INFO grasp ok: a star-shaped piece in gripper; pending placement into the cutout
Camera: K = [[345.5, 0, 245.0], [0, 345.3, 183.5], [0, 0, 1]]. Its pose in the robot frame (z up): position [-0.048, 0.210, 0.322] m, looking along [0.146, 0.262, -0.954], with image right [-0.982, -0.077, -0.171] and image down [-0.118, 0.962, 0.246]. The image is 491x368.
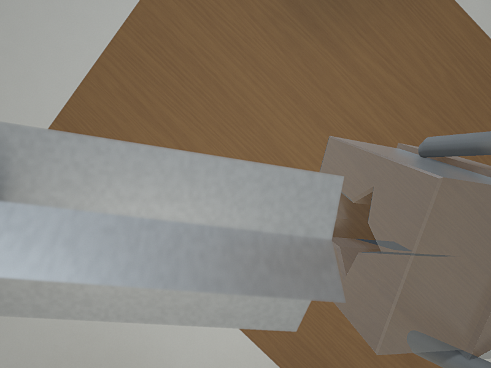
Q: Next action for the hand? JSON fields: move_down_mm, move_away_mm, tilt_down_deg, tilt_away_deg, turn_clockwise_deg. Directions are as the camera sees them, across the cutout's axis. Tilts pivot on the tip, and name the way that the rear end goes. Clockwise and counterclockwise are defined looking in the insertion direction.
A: {"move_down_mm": -3.3, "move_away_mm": 31.2, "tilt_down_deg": 2, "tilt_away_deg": -7, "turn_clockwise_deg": -3}

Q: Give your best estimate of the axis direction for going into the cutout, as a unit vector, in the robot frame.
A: [-0.89, 0.12, -0.45]

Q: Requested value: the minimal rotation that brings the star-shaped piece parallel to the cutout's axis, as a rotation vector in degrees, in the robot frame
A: [-1, -7, -1]
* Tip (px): (308, 245)
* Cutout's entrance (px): (348, 228)
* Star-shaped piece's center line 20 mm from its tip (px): (143, 227)
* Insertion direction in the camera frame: [0.94, 0.11, 0.33]
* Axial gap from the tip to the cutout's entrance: 28.8 mm
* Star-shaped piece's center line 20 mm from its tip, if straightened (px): (142, 235)
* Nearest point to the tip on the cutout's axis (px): (233, 218)
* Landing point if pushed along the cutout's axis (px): (474, 255)
